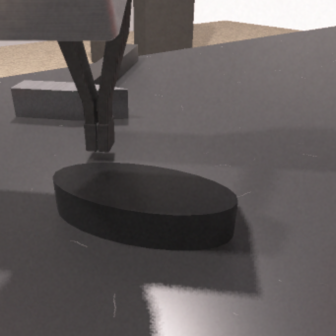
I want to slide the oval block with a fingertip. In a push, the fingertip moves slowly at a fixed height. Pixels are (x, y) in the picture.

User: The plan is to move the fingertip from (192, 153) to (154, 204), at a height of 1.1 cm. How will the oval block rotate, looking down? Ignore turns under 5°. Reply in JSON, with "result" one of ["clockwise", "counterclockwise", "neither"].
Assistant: {"result": "clockwise"}
